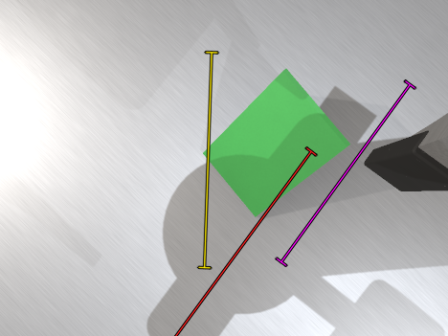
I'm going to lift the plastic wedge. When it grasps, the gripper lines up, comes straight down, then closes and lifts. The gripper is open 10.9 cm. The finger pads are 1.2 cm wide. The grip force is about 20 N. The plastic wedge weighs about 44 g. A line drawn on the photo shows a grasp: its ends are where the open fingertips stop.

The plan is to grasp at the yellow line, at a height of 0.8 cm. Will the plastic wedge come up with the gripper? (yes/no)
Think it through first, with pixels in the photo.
Open fingertips: (204, 267) and (211, 52)
Way in: clear.
The fingers overlap it by 0.3 cm from their tips.
They meet a corner or a slope.
That's too steep for friction to hold.
Answer: no
